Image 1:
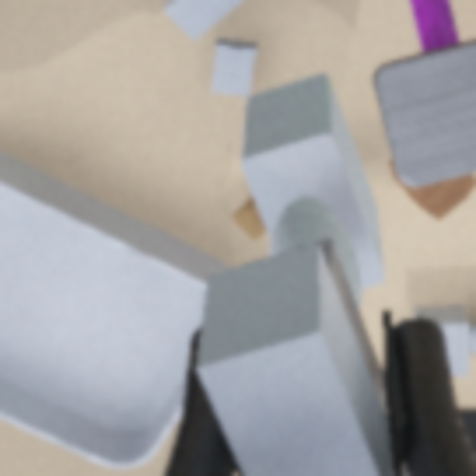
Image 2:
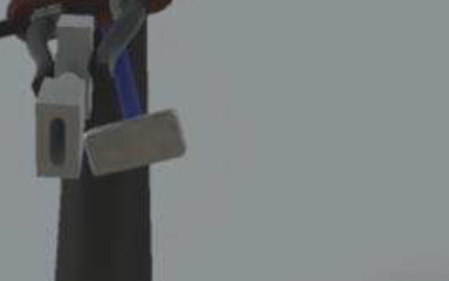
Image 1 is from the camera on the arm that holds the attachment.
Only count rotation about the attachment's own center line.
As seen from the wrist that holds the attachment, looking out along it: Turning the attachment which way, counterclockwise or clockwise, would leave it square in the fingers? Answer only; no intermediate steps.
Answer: clockwise
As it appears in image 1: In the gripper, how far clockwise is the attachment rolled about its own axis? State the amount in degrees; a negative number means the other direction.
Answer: -18
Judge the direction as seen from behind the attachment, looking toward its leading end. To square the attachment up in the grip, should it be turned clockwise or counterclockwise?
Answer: clockwise
